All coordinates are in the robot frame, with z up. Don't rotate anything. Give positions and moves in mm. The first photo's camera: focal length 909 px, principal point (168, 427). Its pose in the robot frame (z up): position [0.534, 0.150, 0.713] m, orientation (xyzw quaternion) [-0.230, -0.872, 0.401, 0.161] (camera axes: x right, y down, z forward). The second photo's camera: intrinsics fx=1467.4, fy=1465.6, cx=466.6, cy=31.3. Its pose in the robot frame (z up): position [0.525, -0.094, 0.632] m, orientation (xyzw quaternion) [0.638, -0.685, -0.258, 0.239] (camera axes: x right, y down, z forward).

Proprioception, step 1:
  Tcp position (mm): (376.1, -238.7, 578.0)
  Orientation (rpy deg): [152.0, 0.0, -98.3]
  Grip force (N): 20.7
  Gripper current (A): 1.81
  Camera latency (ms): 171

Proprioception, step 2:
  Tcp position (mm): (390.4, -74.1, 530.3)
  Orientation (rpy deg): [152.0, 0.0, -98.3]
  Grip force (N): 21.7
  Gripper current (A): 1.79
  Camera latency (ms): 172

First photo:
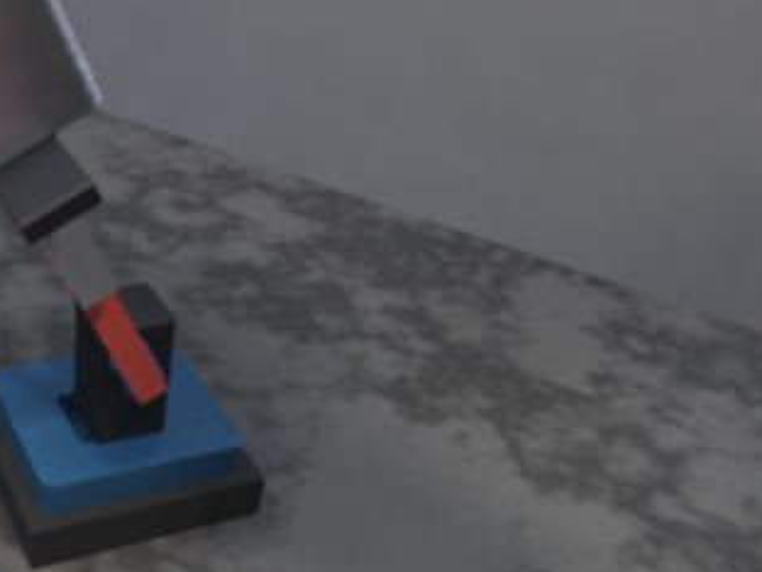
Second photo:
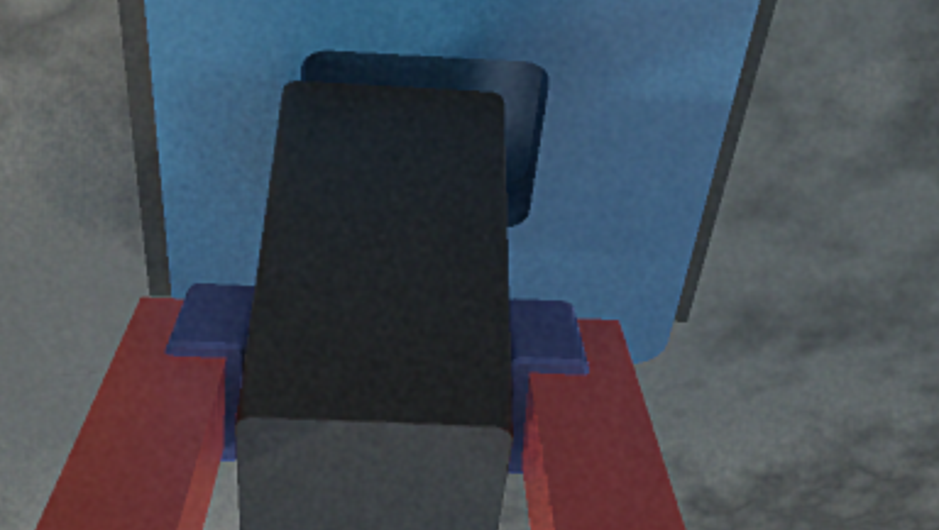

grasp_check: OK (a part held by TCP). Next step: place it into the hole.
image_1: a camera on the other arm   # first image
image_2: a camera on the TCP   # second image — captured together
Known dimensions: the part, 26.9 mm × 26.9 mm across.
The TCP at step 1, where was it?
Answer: (376.1, -238.7, 578.0)

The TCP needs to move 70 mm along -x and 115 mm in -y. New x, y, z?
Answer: (320.4, -189.1, 530.3)

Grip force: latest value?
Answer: 21.7 N
